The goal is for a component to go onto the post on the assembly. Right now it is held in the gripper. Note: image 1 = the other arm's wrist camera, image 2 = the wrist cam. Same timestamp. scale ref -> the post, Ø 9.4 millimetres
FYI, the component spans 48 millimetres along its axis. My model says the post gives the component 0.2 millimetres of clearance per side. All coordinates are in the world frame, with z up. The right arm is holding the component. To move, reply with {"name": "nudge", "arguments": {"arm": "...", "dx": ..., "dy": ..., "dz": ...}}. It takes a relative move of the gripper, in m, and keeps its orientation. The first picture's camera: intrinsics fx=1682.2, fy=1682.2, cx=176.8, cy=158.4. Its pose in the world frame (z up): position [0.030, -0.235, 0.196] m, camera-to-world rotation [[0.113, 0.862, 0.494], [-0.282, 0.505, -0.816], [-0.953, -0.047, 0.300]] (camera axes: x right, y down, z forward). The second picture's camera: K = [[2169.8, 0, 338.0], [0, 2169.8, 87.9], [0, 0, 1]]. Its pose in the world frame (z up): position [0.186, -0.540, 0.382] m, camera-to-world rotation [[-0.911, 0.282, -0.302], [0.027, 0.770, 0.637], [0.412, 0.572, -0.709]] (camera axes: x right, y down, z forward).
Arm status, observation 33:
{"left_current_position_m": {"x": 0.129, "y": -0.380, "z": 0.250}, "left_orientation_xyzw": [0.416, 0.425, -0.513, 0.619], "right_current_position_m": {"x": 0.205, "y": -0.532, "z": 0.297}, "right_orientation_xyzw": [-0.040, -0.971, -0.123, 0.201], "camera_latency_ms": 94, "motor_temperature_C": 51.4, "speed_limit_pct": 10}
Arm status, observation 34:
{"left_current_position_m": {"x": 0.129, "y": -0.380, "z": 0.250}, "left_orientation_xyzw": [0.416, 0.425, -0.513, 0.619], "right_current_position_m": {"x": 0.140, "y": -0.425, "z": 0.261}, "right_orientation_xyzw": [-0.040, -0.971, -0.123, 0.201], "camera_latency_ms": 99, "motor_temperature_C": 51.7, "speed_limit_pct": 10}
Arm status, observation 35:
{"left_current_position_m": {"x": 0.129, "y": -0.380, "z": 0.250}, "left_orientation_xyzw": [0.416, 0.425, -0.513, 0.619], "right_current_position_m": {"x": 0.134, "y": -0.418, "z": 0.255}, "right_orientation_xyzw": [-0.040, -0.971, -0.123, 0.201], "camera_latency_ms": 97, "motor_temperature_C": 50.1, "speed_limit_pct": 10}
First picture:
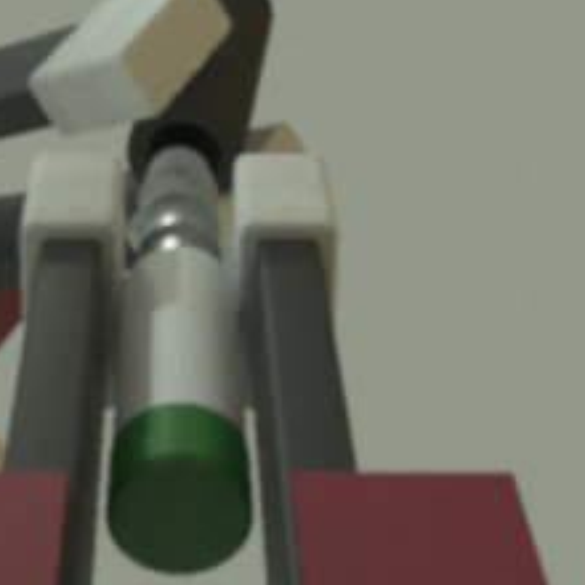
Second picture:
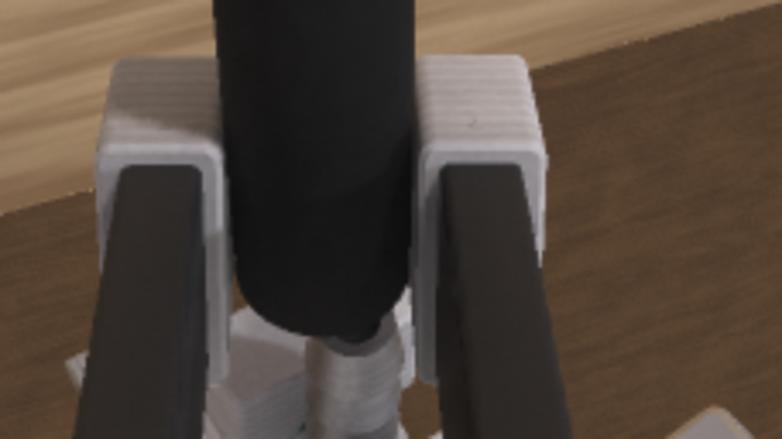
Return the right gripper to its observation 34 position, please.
{"name": "nudge", "arguments": {"arm": "right", "dx": 0.006, "dy": -0.007, "dz": 0.006}}
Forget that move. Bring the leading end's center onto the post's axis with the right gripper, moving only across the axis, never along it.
{"name": "nudge", "arguments": {"arm": "right", "dx": -0.003, "dy": 0.000, "dz": 0.000}}
